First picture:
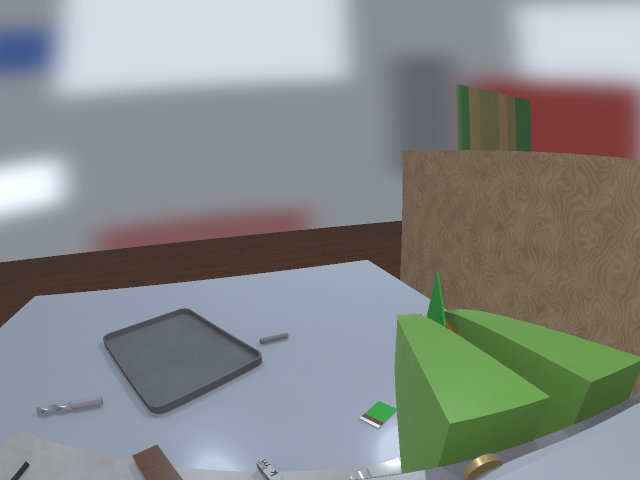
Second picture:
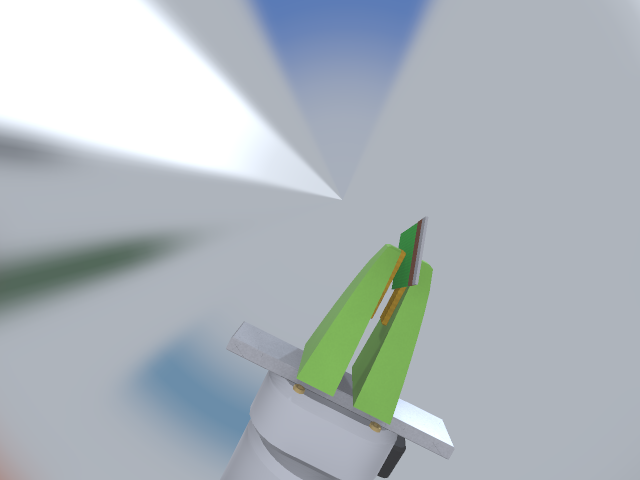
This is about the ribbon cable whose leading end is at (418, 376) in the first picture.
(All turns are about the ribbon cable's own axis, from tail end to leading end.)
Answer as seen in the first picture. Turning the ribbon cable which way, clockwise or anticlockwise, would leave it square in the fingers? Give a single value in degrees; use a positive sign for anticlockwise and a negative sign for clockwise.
15
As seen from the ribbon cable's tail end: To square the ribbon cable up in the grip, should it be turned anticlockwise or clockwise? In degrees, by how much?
anticlockwise, 15°
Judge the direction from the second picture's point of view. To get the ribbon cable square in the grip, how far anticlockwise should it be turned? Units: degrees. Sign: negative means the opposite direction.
-15
